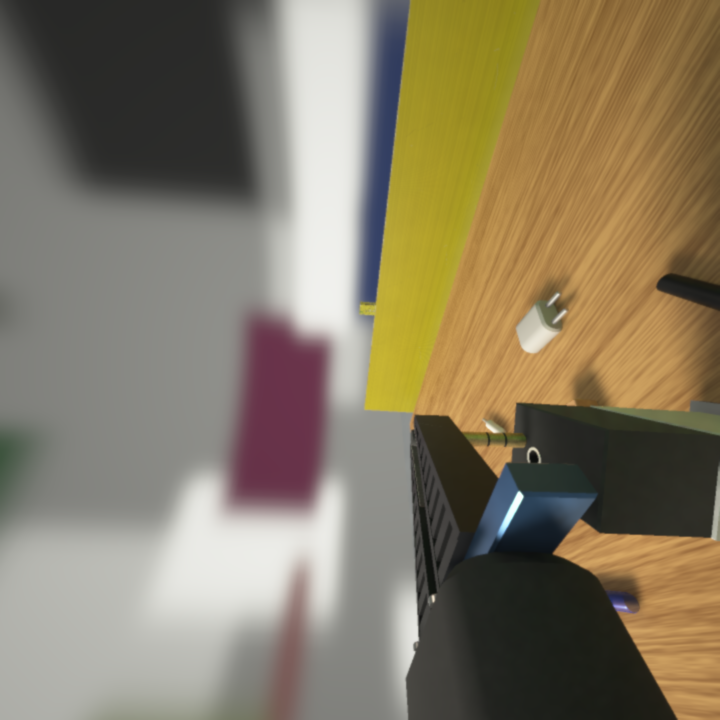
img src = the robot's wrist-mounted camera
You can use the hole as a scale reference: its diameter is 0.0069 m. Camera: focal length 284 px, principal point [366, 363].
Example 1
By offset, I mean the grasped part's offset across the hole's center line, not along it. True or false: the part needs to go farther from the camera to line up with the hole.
False
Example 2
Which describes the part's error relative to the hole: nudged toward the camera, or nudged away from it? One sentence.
It's nudged away from the camera.
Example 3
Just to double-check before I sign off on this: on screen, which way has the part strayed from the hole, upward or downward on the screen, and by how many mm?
Upward, 7 mm
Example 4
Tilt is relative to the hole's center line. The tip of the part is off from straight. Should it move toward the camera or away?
away
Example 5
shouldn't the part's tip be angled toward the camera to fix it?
no
